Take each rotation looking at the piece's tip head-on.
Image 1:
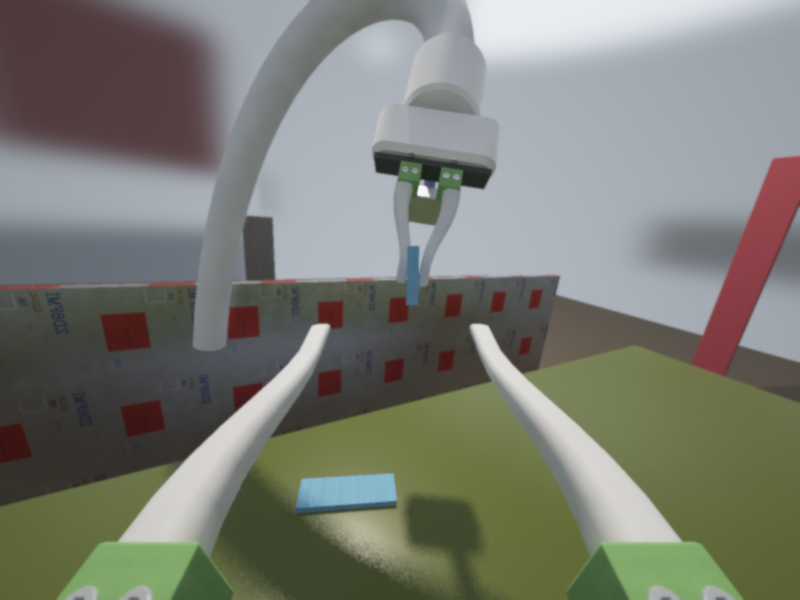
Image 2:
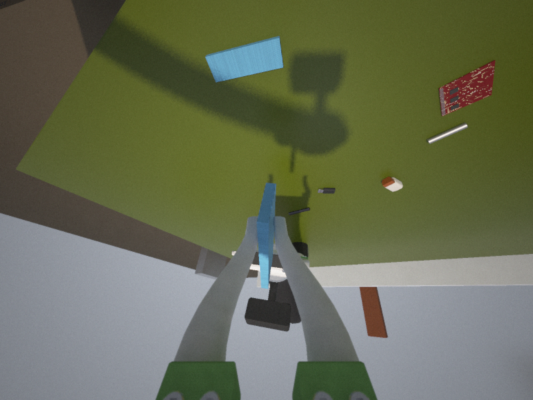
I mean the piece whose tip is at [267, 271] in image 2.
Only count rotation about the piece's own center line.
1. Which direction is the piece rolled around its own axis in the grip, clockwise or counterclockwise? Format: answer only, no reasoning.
Counterclockwise
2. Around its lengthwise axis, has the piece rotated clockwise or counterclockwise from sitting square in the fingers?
Counterclockwise
